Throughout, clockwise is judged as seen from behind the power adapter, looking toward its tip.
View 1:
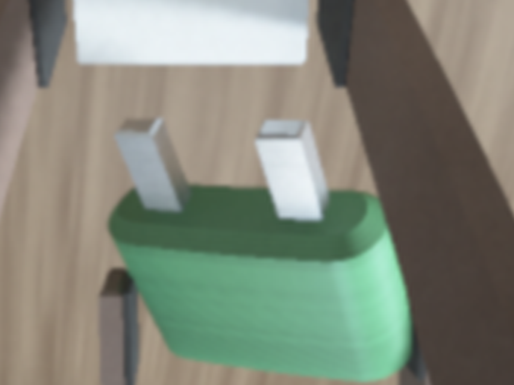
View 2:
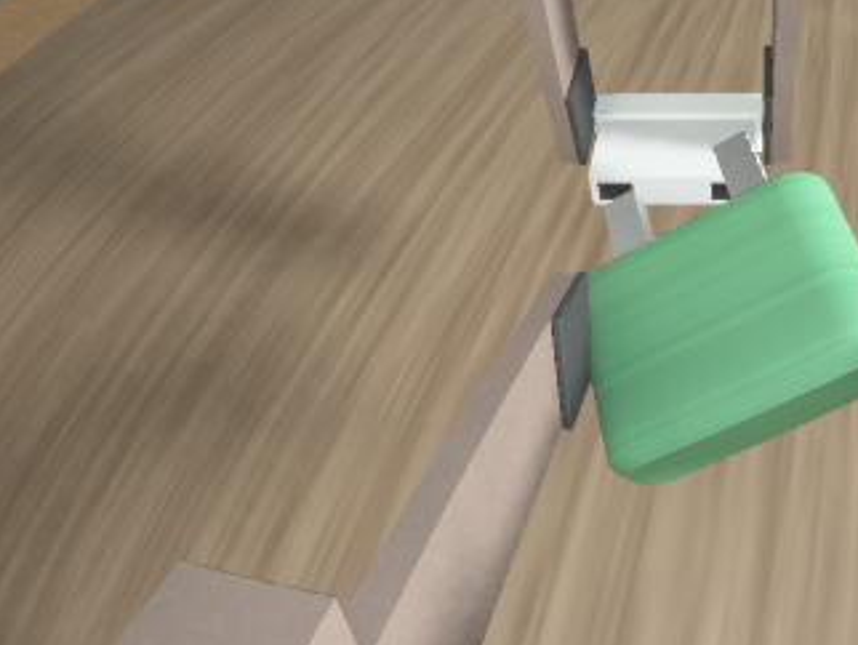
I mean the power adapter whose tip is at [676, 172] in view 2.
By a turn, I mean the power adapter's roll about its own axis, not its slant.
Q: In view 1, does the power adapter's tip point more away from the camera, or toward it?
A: Toward

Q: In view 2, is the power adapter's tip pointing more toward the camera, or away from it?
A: Away

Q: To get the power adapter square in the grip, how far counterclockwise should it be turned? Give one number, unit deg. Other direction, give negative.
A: -24
